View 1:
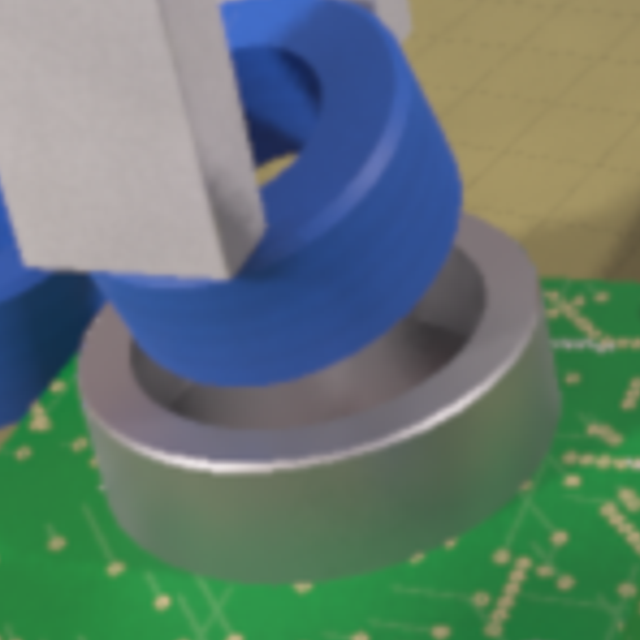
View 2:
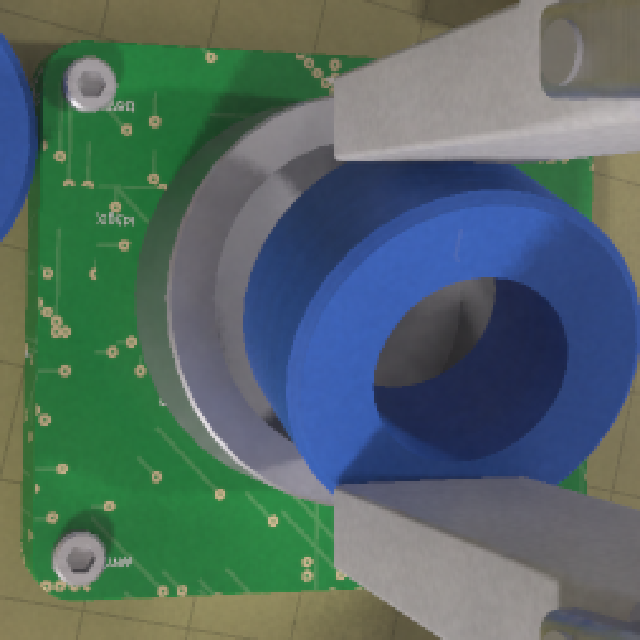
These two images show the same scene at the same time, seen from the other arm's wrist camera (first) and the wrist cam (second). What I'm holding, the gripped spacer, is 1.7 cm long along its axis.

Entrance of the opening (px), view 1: [307, 317]
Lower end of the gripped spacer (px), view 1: [288, 230]
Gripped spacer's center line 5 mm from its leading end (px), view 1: [270, 200]
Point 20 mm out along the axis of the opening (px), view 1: [271, 150]
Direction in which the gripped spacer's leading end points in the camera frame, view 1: [0.34, 0.73, 0.59]
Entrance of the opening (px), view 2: [367, 300]
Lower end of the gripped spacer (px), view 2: [408, 303]
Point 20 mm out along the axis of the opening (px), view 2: [449, 307]
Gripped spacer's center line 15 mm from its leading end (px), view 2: [462, 362]
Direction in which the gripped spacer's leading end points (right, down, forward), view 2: [-0.18, -0.36, 0.92]
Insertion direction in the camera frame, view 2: [-0.26, 0.00, 0.97]
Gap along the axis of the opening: 11 mm
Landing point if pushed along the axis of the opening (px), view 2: [367, 300]
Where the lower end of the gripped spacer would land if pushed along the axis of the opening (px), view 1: [307, 317]
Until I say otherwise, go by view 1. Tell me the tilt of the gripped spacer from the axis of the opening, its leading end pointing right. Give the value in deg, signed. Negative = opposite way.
13
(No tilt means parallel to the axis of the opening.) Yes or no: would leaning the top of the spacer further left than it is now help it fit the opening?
no
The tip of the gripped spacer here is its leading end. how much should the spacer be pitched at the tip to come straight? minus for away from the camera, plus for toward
+17°
